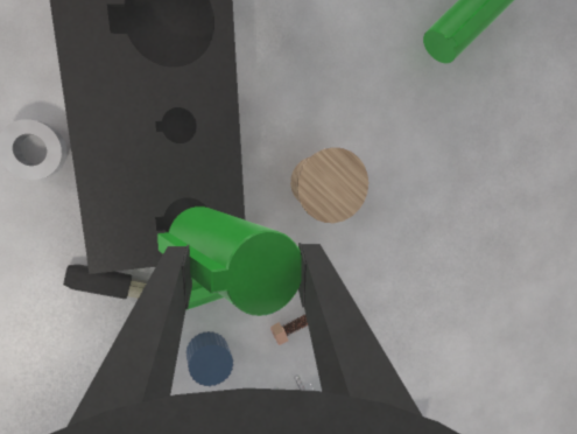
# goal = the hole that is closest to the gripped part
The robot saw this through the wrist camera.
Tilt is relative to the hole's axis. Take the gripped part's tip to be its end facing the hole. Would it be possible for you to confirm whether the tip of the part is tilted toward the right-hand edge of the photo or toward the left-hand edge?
It is tilted toward the left-hand edge.

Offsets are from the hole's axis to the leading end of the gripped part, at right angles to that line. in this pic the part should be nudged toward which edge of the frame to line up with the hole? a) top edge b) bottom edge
b

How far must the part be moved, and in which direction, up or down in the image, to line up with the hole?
5 mm down

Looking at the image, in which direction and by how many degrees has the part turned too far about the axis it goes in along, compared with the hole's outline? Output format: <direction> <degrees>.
clockwise 2

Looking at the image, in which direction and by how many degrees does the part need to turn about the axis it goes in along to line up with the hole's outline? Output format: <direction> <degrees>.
counterclockwise 2

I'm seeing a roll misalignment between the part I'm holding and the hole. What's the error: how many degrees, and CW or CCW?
2° CW
